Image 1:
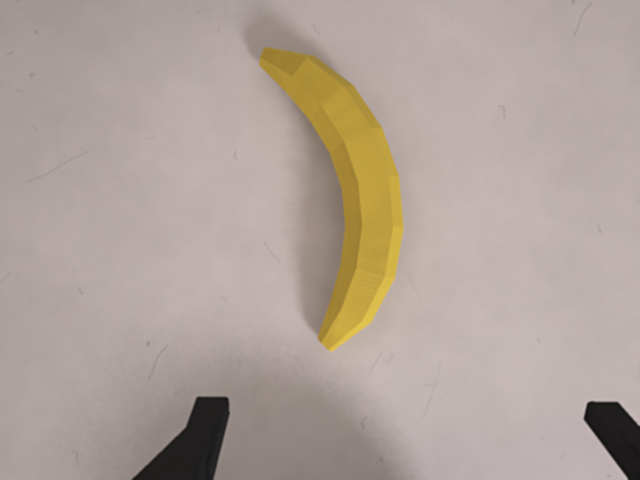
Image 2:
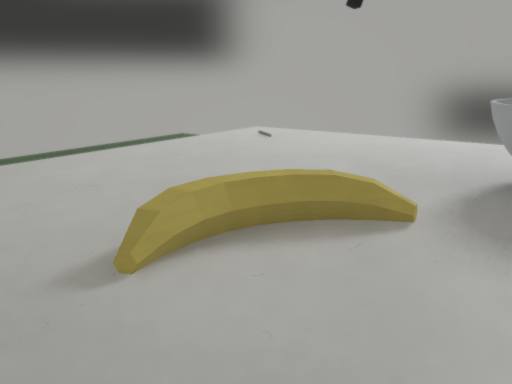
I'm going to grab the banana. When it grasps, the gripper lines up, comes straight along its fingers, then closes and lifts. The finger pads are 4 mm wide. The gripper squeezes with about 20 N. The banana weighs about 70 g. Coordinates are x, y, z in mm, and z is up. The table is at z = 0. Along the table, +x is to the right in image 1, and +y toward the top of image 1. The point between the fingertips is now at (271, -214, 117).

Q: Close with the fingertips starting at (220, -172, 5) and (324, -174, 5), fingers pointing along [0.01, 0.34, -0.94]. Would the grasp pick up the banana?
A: Yes.
